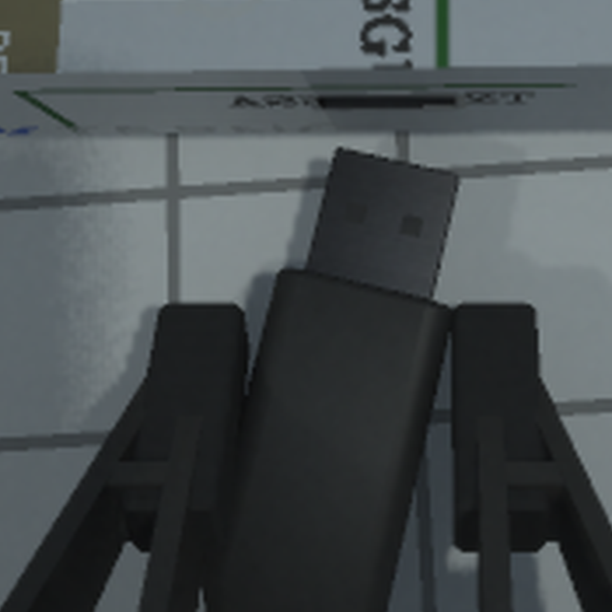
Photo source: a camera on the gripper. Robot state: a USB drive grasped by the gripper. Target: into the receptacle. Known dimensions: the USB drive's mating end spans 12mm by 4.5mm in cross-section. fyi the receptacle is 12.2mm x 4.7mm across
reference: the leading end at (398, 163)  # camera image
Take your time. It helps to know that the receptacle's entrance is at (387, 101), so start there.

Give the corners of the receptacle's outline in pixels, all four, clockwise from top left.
(314, 96), (455, 94), (457, 107), (321, 108)
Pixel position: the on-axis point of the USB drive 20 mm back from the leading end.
(347, 374)
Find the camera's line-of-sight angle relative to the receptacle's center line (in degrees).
77
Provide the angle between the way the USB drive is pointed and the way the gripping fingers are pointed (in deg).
36
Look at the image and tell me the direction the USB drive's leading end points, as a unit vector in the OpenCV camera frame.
[0.23, -0.95, 0.23]
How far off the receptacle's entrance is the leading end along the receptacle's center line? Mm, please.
3.8 mm
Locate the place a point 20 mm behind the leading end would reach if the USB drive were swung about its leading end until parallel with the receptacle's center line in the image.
(397, 380)
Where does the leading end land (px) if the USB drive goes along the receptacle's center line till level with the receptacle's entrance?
(398, 125)
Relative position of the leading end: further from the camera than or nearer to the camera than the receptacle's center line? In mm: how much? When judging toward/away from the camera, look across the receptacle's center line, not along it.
9.6 mm further
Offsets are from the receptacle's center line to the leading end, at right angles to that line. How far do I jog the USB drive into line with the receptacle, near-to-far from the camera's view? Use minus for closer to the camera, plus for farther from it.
-9.6 mm
